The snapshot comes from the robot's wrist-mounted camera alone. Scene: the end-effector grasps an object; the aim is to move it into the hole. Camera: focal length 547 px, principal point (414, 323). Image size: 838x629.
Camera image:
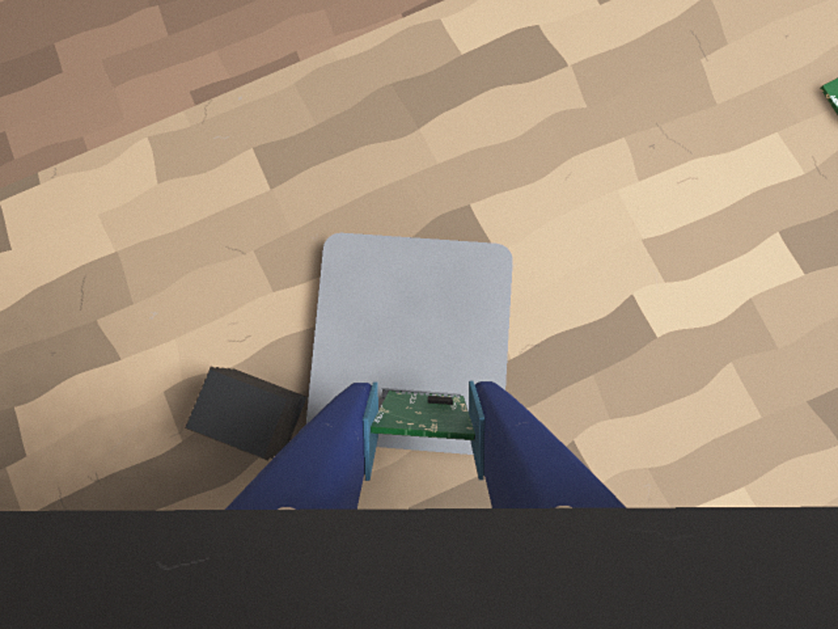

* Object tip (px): (426, 395)
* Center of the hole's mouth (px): (420, 396)
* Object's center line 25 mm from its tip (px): (424, 410)
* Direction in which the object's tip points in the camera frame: [0.04, -0.04, 1.00]
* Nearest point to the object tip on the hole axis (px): (420, 396)
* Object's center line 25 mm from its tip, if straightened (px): (425, 396)
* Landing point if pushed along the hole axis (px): (426, 395)
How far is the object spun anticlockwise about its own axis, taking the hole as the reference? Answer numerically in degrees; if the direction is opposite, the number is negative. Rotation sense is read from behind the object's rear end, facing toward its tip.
0
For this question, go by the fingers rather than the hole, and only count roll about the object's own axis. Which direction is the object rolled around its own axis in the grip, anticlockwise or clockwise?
Clockwise
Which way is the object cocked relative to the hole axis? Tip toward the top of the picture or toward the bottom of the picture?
Up
